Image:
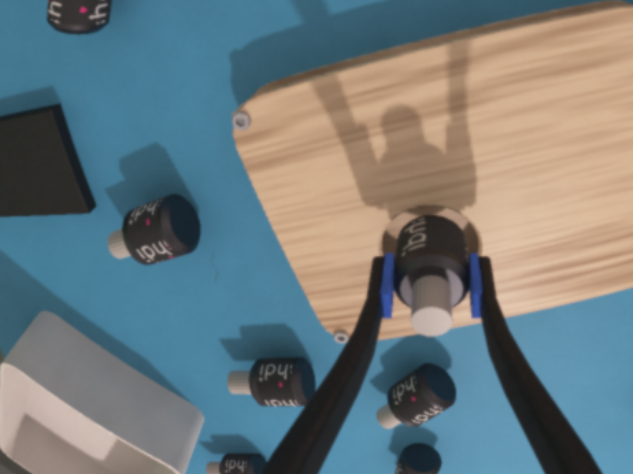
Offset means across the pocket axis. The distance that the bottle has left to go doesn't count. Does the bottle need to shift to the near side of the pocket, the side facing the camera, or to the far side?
far
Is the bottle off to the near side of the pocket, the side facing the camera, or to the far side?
near
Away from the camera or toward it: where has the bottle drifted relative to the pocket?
Toward it
